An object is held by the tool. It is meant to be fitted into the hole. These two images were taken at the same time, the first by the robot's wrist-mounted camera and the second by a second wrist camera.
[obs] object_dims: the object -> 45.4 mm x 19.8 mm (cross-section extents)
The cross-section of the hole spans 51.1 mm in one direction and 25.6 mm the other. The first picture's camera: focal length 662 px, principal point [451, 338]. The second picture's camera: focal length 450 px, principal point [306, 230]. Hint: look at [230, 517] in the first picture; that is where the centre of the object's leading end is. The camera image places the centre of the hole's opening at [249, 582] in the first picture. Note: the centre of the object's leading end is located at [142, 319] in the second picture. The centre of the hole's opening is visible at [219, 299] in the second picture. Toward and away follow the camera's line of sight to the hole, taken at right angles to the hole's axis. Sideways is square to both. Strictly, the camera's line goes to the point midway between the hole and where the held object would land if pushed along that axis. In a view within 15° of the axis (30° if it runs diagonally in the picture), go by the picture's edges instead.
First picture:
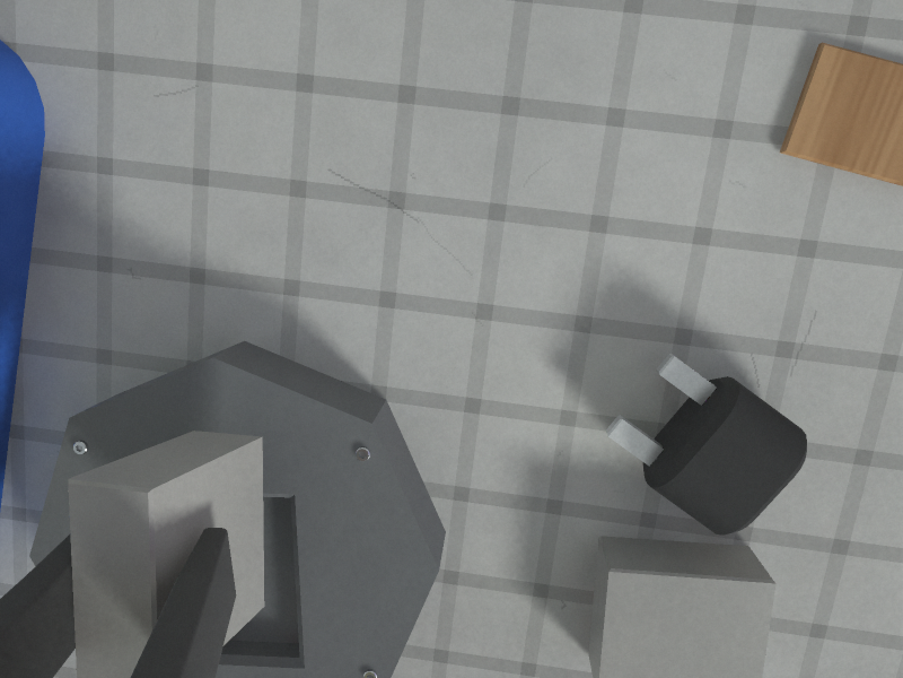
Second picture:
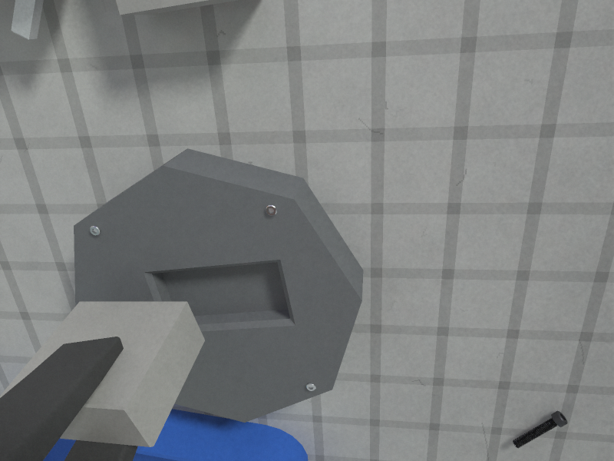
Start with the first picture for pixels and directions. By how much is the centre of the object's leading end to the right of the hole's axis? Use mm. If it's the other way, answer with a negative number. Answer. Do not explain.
-14.8
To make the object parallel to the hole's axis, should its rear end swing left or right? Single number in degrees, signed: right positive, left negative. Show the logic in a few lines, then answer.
Leading end at [230, 517]
30 mm back along its center line: [153, 567]
If it were straight, that would be at [175, 581]
The difference has a component of 26.0 px left
At about 4.61 px/mm, that's 26.0 / 4.61 = 5.6 mm
Its rear end leans asin(5.6 / 30) = 11° that way, so its leading end points right
So: 11
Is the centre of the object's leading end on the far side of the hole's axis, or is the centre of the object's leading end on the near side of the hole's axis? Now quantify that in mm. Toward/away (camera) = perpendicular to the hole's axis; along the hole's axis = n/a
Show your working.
The first picture: leading end at [230, 517], hole at [249, 582]
The second picture: leading end at [142, 319], hole at [219, 299]
Let g be the gap along the axis, d the offset away from the first picture's camera, and s the offset to the right in the first picture
s ≈ -14.8 mm
In the first picture it looks -10.5 mm out along the axis: 0.61 g + 0.79 d + 0.05 s = -10.5
In the second picture it looks -21.5 mm across the axis (right is positive): 1.0 d - 0.02 s = -21.5
Solving: g = 12.2 mm, d = -21.8 mm
So: Near side, 21.8 mm
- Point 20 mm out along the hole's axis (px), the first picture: [220, 625]
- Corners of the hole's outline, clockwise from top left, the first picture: [199, 498], [288, 500], [297, 662], [213, 658]
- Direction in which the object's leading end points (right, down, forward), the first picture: [0.24, -0.10, 0.97]
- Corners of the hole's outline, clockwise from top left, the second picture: [149, 276], [276, 264], [289, 321], [169, 329]
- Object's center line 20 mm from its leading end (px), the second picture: [114, 362]
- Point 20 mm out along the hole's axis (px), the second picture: [202, 331]
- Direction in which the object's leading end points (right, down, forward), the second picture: [0.19, -0.58, 0.79]
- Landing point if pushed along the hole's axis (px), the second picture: [157, 300]
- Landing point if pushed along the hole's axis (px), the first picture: [248, 497]
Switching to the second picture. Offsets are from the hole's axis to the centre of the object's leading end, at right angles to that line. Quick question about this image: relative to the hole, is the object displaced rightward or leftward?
It's displaced leftward.
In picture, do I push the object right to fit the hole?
Yes
